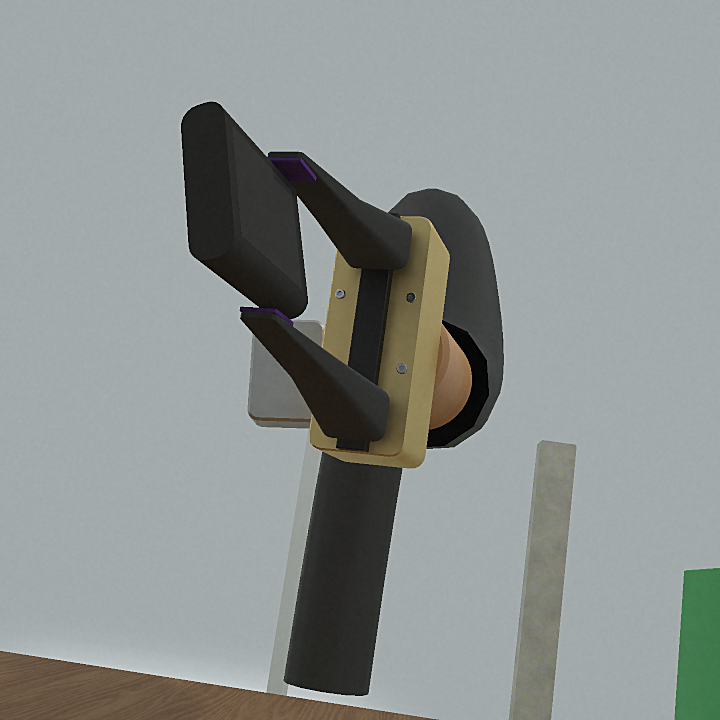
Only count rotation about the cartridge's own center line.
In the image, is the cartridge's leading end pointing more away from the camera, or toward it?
Toward
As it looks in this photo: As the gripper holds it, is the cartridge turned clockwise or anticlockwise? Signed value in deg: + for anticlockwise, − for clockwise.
16.3
